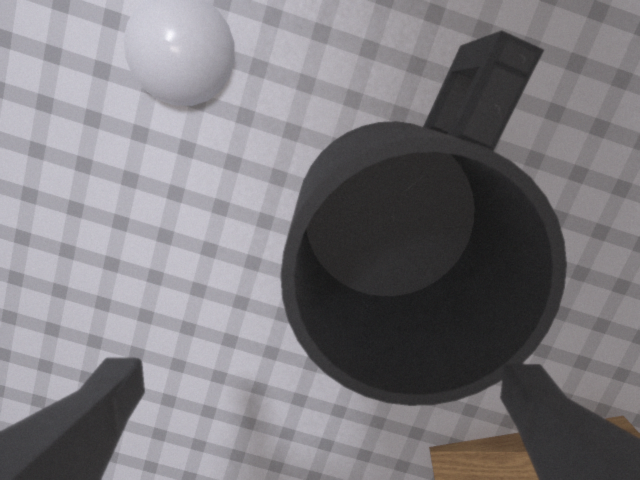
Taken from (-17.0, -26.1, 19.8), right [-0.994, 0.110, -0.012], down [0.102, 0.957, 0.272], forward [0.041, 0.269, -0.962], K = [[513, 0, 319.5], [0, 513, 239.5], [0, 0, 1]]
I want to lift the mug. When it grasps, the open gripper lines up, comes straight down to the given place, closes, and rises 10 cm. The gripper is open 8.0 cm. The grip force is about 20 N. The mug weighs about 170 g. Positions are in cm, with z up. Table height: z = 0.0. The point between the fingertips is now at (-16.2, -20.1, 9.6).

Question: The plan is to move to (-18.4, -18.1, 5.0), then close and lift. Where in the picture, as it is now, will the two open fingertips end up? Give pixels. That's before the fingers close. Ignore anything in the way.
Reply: (274, 348) and (524, 351)

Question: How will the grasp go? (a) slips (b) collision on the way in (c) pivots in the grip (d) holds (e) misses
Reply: a

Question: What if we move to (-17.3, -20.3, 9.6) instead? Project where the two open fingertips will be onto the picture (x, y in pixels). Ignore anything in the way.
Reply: (188, 360) and (549, 365)

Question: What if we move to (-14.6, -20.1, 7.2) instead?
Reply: (116, 334) and (412, 339)

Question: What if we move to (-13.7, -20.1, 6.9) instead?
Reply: (87, 333) and (376, 338)

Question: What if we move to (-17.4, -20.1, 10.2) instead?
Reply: (189, 385) and (565, 391)

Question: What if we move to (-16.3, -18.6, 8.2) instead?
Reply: (178, 395) and (487, 400)

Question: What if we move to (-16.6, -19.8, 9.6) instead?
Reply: (162, 385) and (517, 390)
